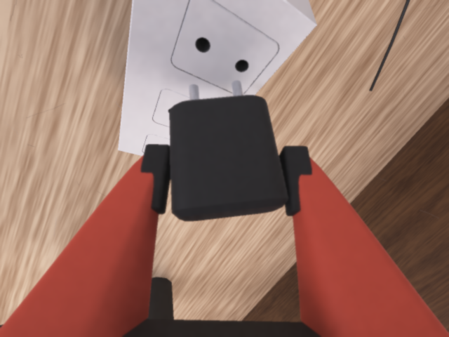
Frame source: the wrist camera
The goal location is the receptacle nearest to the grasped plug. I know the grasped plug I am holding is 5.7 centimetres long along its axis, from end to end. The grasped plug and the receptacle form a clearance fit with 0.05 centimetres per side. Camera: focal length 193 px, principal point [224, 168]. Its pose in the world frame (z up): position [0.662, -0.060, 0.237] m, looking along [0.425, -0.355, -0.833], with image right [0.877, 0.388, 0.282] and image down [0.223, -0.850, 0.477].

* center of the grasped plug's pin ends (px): [214, 85]
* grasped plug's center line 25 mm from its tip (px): [220, 134]
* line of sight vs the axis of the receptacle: 34 degrees
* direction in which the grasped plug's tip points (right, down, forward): [-0.11, -0.94, 0.33]
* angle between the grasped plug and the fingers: 10 degrees
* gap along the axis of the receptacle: 8.5 mm
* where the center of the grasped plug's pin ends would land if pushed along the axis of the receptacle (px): [215, 72]

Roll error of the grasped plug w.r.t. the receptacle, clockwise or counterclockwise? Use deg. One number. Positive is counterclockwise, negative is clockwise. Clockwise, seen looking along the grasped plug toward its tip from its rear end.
29

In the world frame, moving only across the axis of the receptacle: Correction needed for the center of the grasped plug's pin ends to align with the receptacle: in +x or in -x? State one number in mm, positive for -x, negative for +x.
0.5

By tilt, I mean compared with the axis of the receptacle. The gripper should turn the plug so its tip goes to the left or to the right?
So the tip goes to the right.

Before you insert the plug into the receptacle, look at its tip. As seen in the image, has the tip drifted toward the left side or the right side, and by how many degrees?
The left side, 8 degrees

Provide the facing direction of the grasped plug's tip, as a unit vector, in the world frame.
[-0.17, 0.64, -0.75]

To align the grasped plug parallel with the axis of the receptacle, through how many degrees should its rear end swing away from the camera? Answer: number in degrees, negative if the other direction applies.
-6

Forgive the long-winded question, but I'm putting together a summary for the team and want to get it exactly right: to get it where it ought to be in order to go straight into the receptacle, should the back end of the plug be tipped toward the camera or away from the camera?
Toward

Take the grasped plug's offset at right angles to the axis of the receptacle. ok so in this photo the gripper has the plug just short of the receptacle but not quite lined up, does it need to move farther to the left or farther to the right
farther to the right

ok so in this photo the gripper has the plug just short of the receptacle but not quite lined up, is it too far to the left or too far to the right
too far to the left

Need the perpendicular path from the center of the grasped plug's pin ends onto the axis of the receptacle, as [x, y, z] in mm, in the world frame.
[-0.5, 6.7, 5.2]

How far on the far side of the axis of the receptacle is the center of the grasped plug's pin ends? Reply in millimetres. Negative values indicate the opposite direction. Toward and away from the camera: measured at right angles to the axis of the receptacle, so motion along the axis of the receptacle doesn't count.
7.9

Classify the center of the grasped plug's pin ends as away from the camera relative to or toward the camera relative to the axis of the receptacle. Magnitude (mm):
away, 7.9 mm

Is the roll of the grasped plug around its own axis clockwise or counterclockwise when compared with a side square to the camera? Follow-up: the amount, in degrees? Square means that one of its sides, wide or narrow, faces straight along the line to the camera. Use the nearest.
clockwise, 3 degrees
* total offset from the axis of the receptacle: 8.5 mm
